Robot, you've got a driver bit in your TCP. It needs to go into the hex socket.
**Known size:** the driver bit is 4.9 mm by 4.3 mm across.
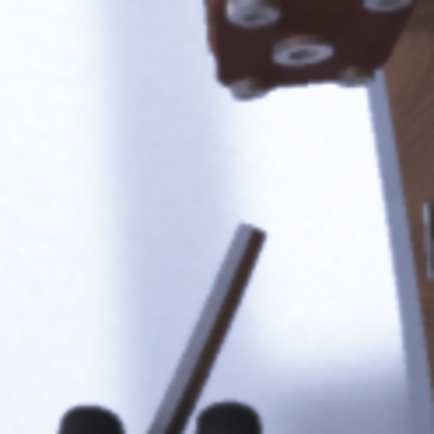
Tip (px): (254, 228)
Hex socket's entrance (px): (303, 55)
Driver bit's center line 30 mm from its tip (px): (169, 424)
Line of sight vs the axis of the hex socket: 72°
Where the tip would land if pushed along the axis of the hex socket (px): (237, 60)
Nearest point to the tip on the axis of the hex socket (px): (325, 220)
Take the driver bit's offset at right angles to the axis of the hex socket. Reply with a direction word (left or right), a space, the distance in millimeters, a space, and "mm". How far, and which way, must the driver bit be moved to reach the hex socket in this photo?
right 9.7 mm
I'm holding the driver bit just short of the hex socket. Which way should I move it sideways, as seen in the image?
Right.
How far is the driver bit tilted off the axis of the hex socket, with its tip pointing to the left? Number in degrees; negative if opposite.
-26
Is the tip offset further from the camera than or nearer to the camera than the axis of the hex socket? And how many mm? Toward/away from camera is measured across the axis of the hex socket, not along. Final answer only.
Nearer, 1.5 mm
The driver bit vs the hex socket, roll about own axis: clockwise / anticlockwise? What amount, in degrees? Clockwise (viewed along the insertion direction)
Unclear from this view: somewhere between 17° clockwise and 28° anticlockwise. I'd look again from closer, or from another side.
